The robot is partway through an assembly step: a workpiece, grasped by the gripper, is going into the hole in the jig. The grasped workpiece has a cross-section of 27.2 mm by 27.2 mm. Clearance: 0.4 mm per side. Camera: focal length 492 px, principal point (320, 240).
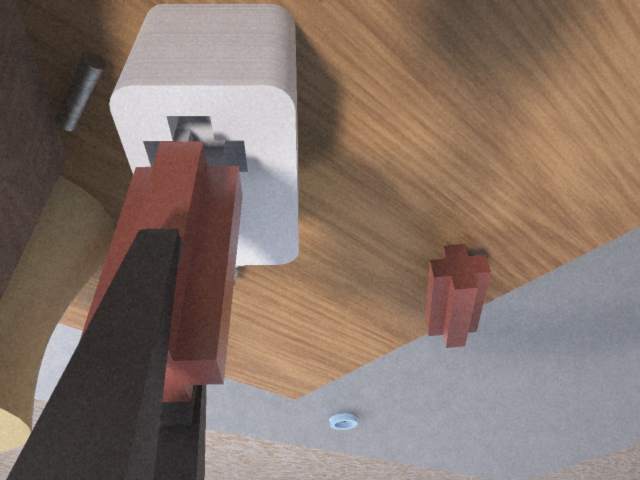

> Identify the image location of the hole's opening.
(197, 157)
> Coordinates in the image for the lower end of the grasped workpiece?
(190, 181)
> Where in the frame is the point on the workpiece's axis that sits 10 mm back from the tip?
(185, 207)
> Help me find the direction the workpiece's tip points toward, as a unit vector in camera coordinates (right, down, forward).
[-0.03, -0.75, 0.66]
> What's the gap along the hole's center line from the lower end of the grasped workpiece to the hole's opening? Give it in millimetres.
10.3 mm
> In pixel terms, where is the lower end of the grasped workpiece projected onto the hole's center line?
(192, 181)
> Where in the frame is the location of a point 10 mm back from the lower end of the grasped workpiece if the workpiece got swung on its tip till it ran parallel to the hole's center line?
(185, 207)
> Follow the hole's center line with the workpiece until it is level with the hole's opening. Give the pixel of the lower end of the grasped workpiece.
(195, 157)
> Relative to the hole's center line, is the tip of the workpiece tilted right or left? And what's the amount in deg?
0.0 degrees
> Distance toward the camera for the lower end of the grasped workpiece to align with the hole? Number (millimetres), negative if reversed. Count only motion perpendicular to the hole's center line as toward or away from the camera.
+0.2
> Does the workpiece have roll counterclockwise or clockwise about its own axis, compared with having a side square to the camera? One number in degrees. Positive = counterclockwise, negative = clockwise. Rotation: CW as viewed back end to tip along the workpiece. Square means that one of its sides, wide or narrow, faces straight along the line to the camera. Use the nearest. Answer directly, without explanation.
+18.4
